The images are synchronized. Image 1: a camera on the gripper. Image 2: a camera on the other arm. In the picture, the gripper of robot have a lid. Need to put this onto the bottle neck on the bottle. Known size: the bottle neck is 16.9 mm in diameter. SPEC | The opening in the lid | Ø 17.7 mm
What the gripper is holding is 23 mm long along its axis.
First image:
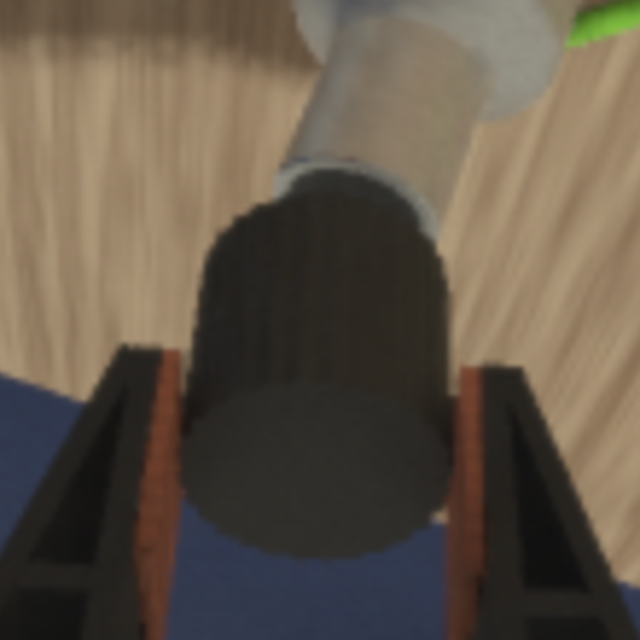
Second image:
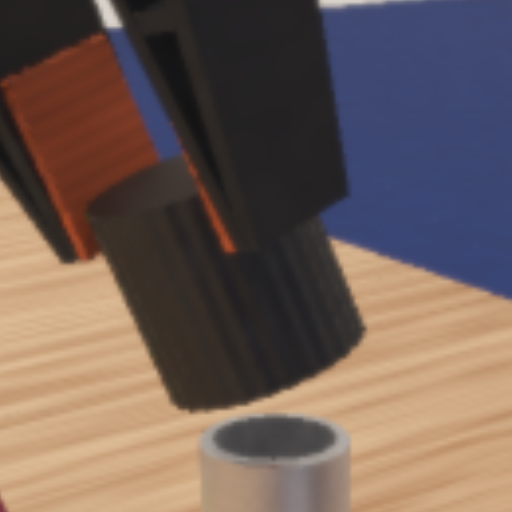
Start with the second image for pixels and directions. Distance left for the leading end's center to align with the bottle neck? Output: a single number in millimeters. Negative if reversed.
-1
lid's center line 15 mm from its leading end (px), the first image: (318, 405)
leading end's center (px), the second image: (268, 363)
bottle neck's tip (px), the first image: (354, 215)
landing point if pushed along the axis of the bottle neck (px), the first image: (354, 210)
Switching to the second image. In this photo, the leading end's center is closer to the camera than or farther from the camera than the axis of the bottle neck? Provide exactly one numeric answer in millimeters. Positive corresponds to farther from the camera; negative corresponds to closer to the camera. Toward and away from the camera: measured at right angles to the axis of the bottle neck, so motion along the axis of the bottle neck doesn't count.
-1
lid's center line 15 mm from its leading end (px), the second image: (216, 241)
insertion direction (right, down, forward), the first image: [0.30, -0.82, 0.49]
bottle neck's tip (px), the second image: (275, 437)
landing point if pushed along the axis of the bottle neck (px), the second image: (270, 439)
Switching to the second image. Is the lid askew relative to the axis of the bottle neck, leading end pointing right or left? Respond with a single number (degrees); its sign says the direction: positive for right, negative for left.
21.0
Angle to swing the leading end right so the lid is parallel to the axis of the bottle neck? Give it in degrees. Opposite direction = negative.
-21.0
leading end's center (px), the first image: (324, 286)
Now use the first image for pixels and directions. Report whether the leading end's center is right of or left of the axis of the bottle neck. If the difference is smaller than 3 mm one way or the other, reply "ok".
ok
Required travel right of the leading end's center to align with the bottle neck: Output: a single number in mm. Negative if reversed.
0
